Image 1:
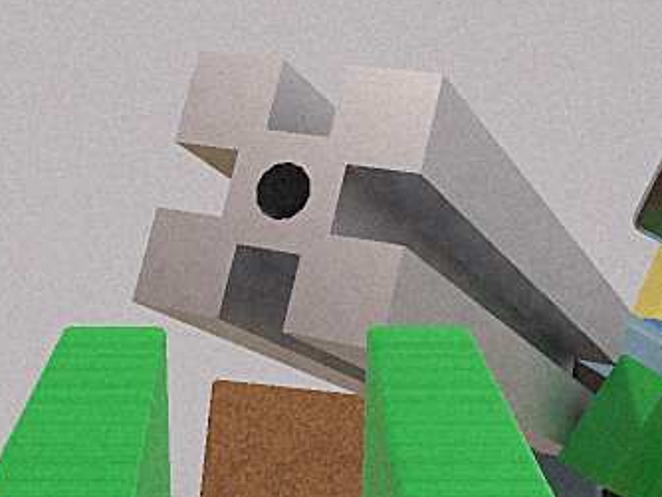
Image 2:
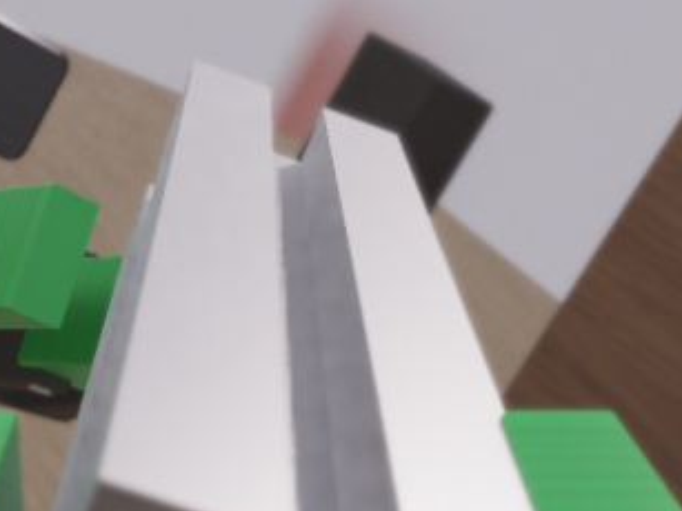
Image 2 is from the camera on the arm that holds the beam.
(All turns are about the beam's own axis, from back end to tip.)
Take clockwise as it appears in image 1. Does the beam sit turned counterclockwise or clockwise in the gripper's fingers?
Counterclockwise
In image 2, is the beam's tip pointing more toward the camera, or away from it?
Away
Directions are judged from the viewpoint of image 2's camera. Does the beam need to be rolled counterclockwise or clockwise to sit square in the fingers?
Counterclockwise
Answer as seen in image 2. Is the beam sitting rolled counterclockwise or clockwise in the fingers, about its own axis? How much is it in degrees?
21 degrees clockwise
